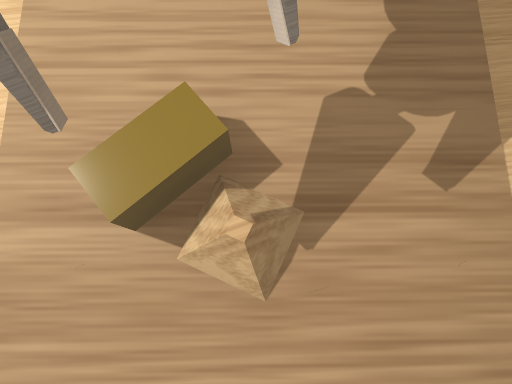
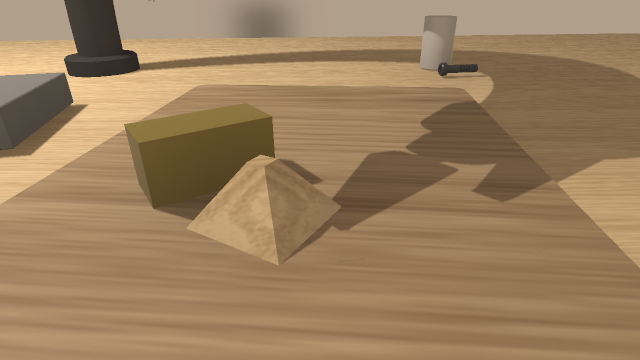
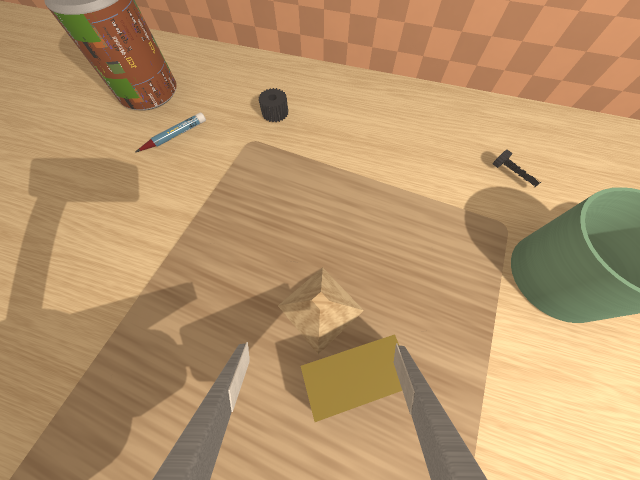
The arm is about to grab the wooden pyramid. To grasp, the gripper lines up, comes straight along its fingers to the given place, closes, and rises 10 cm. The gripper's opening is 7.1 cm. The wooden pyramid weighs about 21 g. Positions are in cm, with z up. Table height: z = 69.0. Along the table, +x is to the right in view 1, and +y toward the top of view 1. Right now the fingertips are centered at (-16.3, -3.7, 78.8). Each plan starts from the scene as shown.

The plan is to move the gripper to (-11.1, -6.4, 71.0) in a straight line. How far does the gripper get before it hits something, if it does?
About 8.5 cm

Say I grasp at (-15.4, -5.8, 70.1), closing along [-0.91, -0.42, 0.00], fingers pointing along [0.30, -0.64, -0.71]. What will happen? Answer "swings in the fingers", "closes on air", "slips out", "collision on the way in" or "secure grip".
collision on the way in

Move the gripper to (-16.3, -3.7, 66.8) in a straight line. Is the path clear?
No.
